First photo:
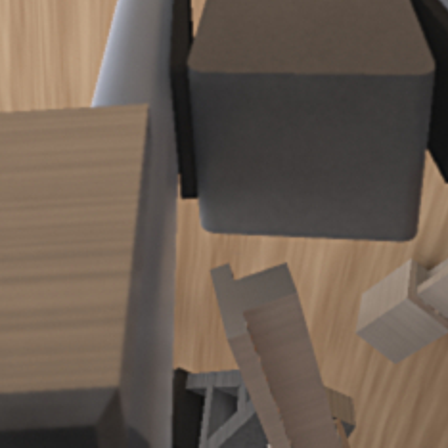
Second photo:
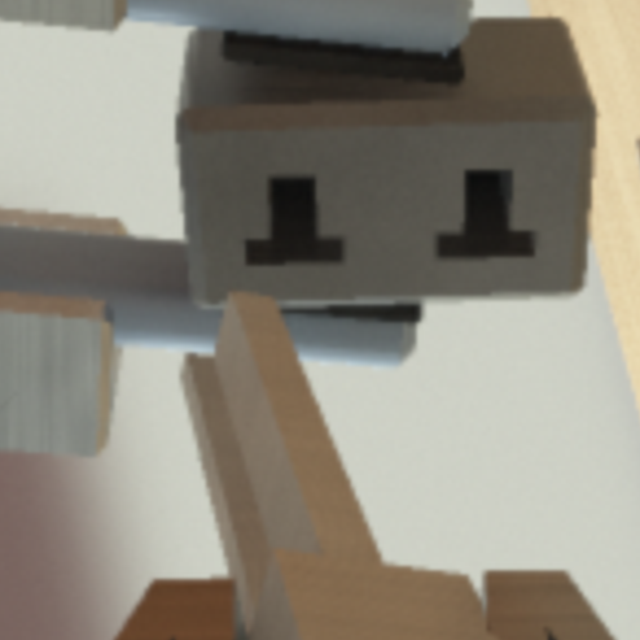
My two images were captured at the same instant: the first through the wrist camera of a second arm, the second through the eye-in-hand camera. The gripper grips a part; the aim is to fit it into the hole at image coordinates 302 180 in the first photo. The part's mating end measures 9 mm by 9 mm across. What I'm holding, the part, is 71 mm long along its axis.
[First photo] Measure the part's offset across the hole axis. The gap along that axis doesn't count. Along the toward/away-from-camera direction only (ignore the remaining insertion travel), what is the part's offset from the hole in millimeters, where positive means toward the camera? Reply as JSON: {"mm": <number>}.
{"mm": 4.8}
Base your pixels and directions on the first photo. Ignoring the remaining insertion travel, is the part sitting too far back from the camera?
No.
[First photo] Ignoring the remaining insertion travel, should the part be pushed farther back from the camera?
Yes.
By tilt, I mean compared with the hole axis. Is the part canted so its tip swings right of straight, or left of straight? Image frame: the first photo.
Left
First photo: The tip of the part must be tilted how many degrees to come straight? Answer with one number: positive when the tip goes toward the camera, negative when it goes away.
-10°
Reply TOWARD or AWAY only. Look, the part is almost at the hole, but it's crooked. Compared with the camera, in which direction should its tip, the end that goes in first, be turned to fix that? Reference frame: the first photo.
AWAY
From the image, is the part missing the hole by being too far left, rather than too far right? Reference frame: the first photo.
Yes
